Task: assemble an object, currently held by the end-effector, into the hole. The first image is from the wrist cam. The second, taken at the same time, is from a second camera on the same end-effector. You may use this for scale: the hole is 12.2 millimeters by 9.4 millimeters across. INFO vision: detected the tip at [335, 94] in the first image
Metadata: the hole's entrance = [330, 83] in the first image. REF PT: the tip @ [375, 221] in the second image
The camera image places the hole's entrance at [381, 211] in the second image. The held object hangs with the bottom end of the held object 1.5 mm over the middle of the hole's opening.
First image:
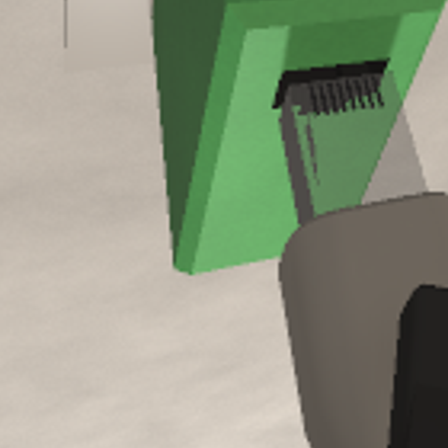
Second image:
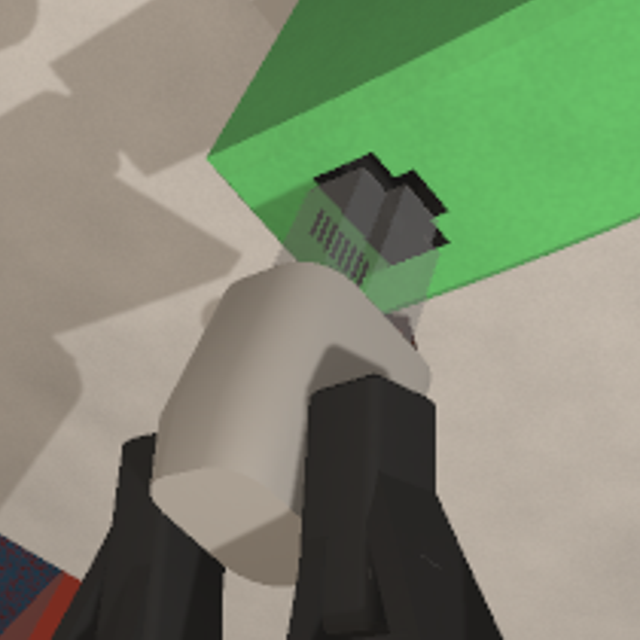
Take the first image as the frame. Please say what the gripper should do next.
It's lined up and straight, so guide it straight in.
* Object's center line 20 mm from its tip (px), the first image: [381, 284]
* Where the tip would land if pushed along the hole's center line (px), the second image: [379, 210]
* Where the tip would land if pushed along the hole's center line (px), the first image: [332, 82]
